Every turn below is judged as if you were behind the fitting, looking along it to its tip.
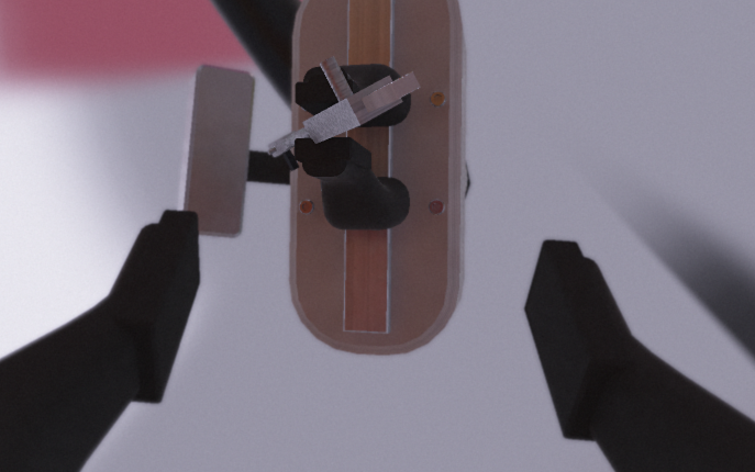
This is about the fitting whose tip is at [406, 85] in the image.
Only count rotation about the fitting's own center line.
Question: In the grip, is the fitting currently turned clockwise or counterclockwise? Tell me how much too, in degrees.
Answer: 30.4° clockwise
